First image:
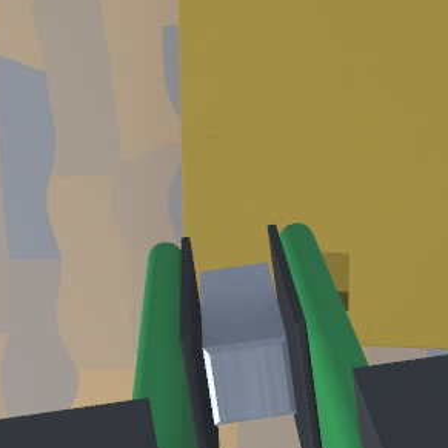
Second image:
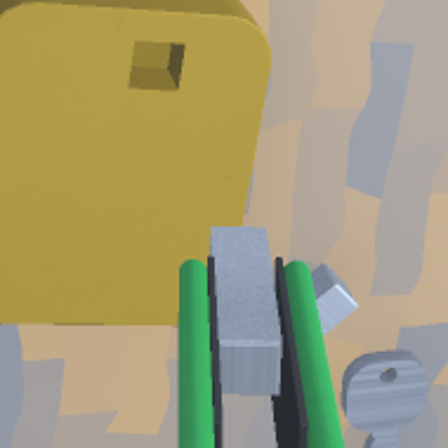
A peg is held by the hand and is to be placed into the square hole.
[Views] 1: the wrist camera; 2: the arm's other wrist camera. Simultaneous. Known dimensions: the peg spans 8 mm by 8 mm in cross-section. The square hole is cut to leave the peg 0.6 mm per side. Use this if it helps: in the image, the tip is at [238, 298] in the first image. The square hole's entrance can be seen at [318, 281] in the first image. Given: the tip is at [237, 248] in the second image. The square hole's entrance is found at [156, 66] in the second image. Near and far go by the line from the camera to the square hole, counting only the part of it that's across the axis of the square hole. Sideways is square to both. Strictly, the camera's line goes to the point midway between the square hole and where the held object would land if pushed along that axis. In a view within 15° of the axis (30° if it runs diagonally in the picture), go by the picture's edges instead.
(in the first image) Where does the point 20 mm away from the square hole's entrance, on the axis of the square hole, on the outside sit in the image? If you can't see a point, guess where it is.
[305, 321]
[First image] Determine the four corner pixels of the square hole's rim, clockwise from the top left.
[289, 251], [349, 253], [348, 310], [289, 308]
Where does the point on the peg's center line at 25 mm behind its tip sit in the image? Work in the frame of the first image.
[248, 372]
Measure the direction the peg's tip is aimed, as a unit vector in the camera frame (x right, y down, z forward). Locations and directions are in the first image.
[-0.04, -0.29, 0.96]
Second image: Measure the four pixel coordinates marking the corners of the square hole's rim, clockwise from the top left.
[134, 40], [185, 43], [178, 91], [128, 88]
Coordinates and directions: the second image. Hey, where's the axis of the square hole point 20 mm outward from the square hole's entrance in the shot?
[178, 115]
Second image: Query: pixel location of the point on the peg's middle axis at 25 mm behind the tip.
[247, 354]
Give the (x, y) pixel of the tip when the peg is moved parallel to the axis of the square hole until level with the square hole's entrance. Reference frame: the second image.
[179, 119]
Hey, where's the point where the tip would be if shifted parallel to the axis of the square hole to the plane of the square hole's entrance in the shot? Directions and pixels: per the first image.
[282, 215]
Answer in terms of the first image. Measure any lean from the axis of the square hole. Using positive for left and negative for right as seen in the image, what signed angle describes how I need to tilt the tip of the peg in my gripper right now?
-10°
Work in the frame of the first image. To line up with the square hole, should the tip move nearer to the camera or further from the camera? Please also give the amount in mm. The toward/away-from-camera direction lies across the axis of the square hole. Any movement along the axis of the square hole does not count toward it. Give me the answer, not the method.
Further, 7.3 mm
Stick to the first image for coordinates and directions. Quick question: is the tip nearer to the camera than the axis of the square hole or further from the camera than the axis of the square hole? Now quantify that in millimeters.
Nearer, 7.3 mm
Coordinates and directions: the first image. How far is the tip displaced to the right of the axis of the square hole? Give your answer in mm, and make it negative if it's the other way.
-8.9
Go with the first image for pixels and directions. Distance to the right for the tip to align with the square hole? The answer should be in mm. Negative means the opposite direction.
+8.9
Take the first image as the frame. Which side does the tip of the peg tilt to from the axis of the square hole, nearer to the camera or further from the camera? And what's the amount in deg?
Further, 4°
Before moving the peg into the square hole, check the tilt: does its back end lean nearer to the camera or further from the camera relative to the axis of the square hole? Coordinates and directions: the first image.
Nearer
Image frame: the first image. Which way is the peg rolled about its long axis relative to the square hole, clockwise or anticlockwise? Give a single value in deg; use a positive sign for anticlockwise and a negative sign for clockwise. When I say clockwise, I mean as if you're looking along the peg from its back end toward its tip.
+7
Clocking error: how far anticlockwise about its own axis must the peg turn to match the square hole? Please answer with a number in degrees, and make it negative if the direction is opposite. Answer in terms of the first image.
-7
